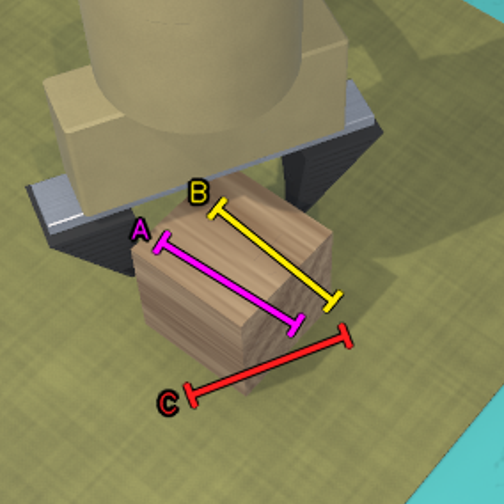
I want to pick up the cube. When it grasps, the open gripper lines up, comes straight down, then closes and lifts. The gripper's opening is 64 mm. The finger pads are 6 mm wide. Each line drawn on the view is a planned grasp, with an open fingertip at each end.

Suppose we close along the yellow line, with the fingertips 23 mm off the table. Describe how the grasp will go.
It's held firmly, and lifts cleanly.
